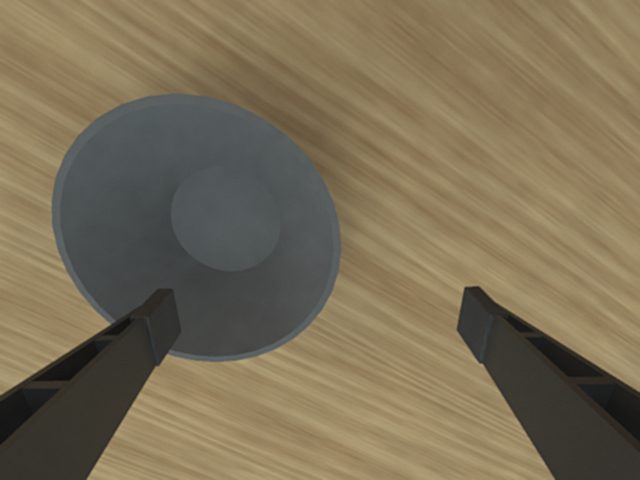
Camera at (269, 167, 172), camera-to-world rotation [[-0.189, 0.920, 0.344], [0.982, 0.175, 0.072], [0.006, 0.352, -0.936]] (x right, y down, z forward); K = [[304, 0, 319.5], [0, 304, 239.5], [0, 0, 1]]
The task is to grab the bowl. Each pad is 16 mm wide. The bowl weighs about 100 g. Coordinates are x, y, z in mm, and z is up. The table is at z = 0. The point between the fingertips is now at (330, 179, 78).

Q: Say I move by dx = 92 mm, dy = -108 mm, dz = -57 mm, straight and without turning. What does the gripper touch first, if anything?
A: The bowl
